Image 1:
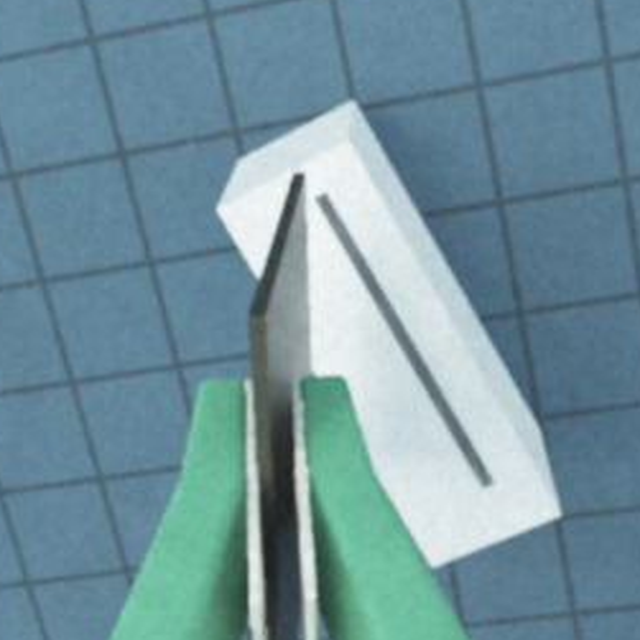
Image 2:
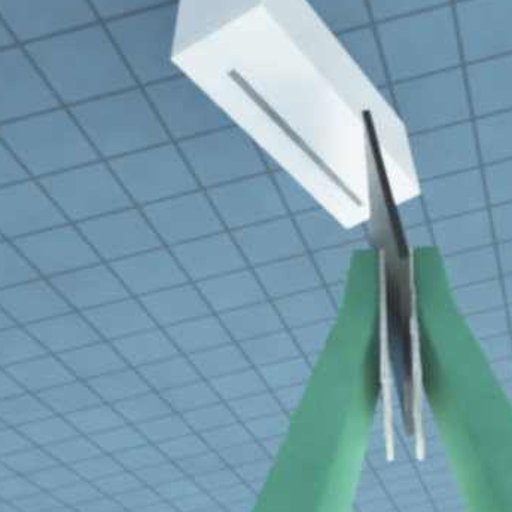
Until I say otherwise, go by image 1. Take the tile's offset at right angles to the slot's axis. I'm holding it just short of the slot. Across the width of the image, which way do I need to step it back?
To the right.
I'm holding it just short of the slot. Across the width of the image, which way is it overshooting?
To the left.
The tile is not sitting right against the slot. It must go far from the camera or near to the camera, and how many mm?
Far from the camera, by 6.6 mm.
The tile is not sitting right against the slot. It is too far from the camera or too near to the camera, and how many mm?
Too near to the camera, by 6.6 mm.
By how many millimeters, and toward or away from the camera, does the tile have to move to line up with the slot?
6.6 mm away from the camera.
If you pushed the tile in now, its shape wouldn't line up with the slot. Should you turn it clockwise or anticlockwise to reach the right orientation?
Turn it anticlockwise.
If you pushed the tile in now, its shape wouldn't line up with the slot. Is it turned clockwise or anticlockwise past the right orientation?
It's turned clockwise past it.
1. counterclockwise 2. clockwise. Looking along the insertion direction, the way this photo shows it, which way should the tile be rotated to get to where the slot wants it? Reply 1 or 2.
1
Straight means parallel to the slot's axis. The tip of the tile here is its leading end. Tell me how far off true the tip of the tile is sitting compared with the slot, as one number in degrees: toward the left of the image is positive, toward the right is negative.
-2°
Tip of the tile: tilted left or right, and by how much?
Right by 2°
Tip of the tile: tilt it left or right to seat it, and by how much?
Left by 2°
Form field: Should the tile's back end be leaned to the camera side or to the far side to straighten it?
The back end should be leaned 5° to the camera side.
